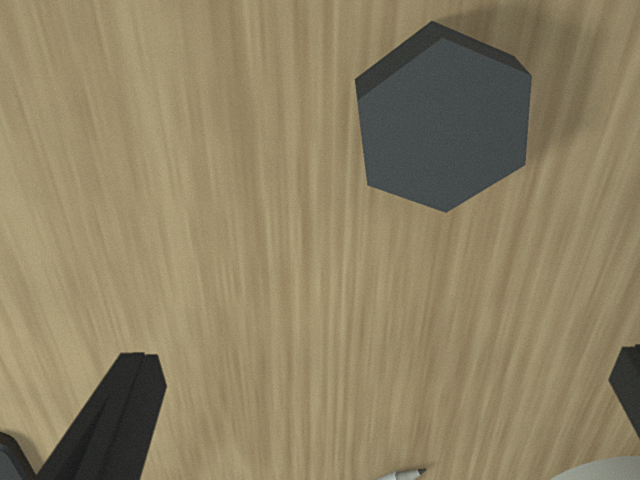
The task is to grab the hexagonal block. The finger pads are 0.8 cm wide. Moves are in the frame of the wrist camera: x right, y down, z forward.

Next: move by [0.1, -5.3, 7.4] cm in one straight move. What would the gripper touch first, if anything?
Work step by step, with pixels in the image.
Path of the gripper's tip: [386, 365] to [357, 125]
Height above the table: 10.2 cm to 1.1 cm
After 8.6 cm, a finger hits the hexagonal block at [486, 118].
Answer: The hexagonal block
